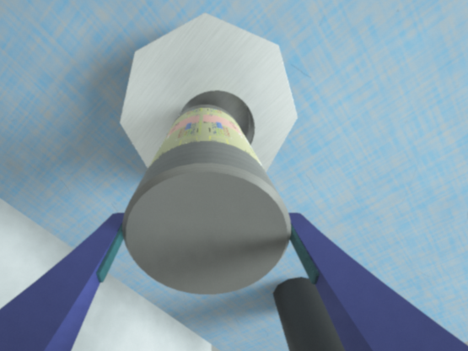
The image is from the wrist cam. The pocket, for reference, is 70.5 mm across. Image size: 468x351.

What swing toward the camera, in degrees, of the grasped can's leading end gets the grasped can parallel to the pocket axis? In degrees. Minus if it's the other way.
0

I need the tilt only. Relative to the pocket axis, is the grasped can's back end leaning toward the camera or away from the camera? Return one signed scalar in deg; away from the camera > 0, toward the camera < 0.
0

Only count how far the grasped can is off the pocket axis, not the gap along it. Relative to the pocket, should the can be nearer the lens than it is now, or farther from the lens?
Nearer

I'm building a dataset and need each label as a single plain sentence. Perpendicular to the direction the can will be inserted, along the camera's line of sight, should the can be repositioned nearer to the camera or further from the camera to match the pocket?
It should be repositioned nearer to the camera.
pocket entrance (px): (215, 131)
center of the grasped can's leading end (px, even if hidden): (204, 140)
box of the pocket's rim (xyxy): [175, 90, 254, 167]
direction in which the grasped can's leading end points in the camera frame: [0.02, -0.42, 0.91]
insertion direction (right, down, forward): [0.03, -0.42, 0.91]
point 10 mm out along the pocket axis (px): (215, 135)
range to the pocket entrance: 19.0 cm
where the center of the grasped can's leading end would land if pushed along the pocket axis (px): (204, 137)
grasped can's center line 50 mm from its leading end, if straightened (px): (204, 164)
